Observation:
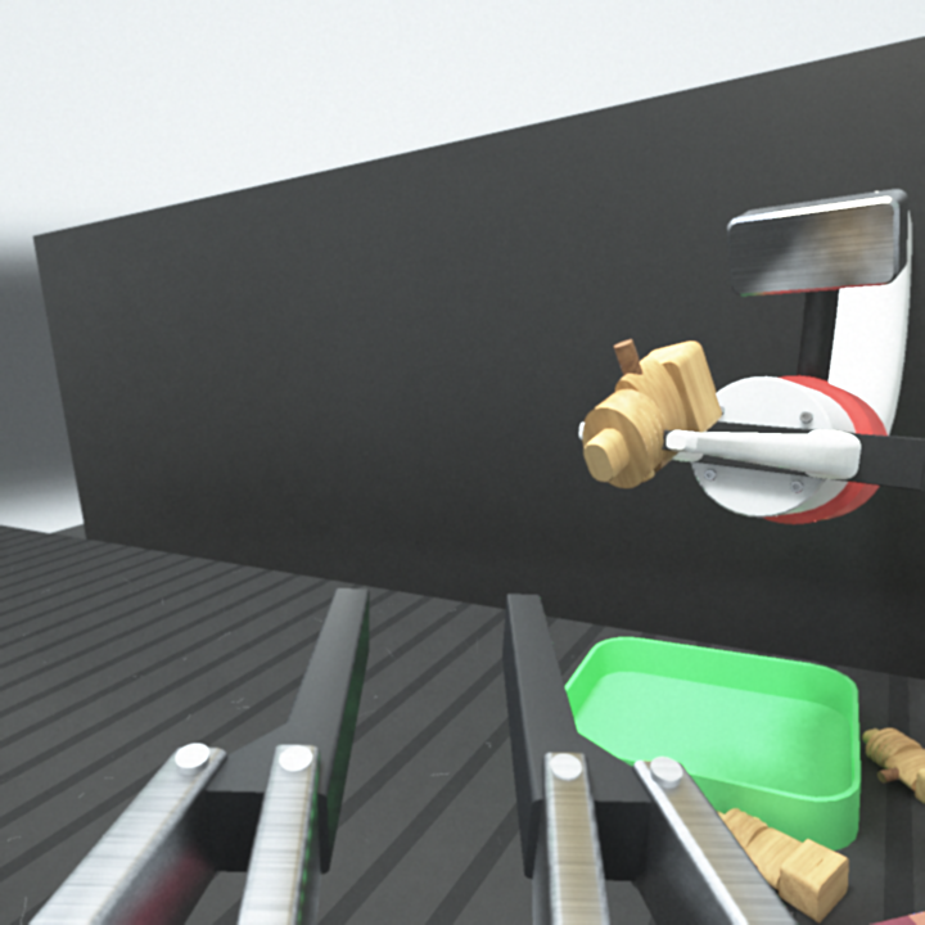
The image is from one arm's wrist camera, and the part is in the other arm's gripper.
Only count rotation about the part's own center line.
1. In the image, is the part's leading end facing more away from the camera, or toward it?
Toward

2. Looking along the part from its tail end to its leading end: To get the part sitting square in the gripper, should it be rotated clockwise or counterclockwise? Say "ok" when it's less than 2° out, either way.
Counterclockwise
